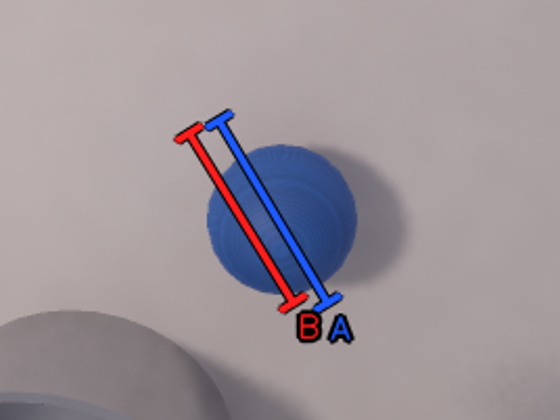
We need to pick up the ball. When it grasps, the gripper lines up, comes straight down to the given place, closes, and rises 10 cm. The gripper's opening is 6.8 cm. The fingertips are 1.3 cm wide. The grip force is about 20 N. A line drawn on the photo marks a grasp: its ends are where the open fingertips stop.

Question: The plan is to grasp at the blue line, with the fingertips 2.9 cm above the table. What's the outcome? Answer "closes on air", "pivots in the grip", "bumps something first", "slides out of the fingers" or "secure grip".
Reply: secure grip
